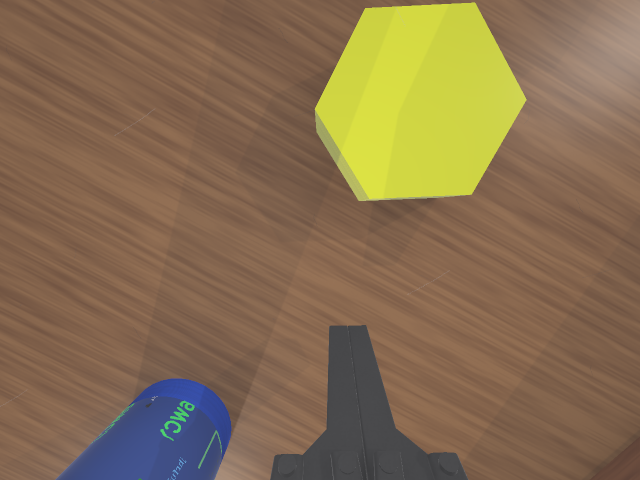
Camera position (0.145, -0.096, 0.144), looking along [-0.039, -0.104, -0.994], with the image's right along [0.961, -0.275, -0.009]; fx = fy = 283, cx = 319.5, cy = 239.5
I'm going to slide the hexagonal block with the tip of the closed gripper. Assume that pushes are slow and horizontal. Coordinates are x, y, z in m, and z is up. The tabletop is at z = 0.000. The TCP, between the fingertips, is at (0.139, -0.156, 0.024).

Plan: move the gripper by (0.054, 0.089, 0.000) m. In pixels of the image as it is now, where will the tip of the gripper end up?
(416, 107)

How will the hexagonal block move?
It slides along with almost no turn.
